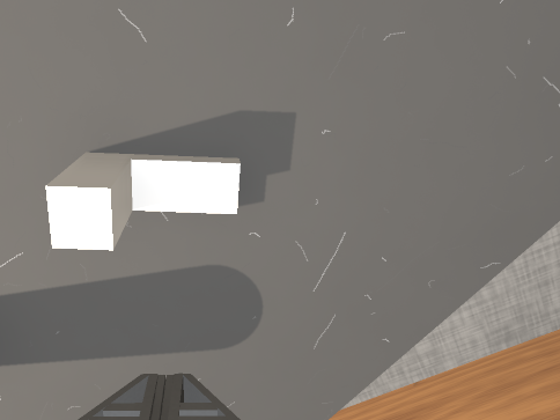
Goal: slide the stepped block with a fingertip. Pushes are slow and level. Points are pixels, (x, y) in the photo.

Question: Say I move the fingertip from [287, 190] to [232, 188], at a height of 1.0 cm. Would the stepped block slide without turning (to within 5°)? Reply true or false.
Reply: true
